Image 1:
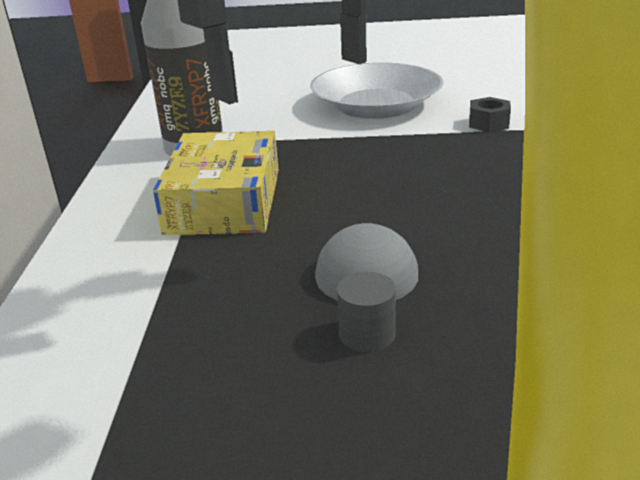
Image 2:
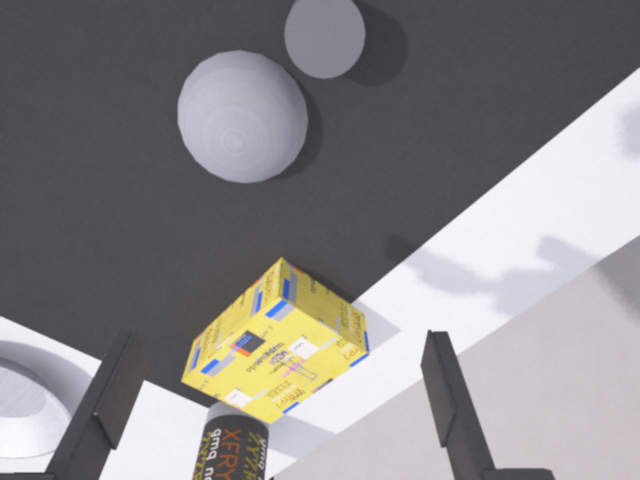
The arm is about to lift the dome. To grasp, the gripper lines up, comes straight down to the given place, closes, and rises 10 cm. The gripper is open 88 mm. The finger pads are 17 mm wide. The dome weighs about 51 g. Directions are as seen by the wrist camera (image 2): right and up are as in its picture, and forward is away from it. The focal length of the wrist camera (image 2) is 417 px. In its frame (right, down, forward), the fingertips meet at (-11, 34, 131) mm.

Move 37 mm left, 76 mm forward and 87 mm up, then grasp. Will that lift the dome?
No.

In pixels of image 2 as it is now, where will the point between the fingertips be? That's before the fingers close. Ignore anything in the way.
(222, 134)

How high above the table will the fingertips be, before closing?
23 mm

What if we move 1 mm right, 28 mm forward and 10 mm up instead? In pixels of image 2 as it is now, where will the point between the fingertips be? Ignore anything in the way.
(294, 302)

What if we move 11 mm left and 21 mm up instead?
(248, 281)

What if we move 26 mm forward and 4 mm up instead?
(290, 320)

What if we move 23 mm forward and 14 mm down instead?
(289, 369)

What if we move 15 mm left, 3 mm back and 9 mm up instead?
(236, 320)

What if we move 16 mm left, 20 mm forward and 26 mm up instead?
(243, 262)

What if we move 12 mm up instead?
(284, 309)

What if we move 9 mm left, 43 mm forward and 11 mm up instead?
(272, 296)
